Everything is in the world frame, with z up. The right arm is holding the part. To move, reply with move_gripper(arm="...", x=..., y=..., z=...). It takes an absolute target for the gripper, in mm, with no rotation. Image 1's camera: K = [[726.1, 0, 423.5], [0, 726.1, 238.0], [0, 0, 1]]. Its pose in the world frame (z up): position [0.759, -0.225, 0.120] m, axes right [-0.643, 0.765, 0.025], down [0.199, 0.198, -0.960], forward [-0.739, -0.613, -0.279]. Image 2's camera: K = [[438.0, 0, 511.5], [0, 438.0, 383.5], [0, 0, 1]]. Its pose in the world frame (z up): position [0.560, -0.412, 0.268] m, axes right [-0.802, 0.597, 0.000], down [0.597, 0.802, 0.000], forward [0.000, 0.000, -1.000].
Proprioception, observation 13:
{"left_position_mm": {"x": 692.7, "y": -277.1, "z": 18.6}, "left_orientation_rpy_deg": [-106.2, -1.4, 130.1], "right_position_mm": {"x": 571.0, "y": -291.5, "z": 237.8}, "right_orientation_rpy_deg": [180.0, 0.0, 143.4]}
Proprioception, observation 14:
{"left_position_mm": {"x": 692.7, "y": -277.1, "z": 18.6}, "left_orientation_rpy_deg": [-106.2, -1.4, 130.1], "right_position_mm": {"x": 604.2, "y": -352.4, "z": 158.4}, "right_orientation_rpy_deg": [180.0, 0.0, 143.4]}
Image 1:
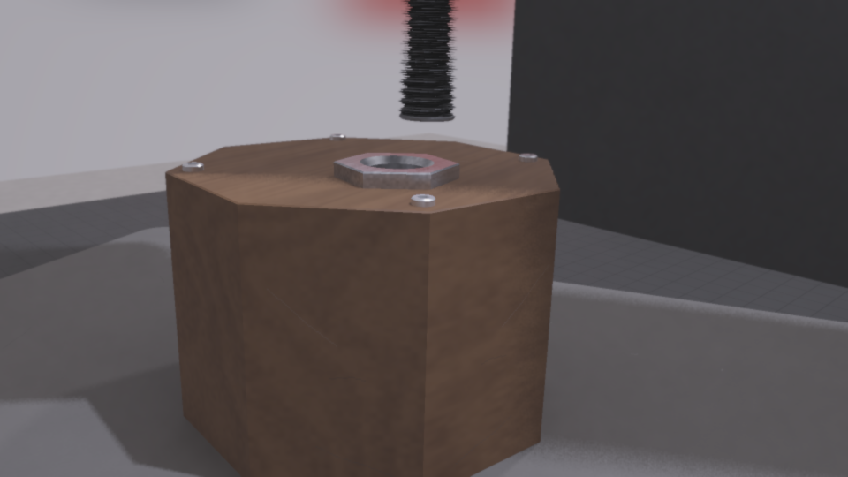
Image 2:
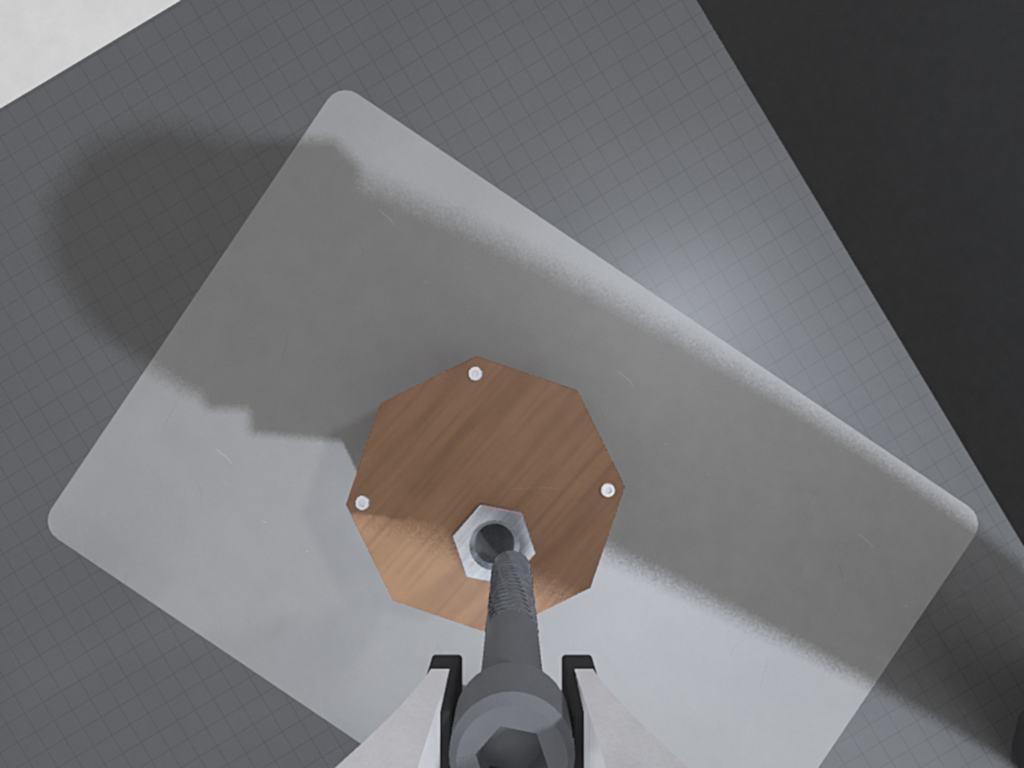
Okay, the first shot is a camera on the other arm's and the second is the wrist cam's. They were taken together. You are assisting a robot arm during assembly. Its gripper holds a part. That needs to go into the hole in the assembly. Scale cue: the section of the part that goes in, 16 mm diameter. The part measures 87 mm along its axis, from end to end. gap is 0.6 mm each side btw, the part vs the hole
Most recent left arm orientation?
[-106.2, -1.4, 130.1]
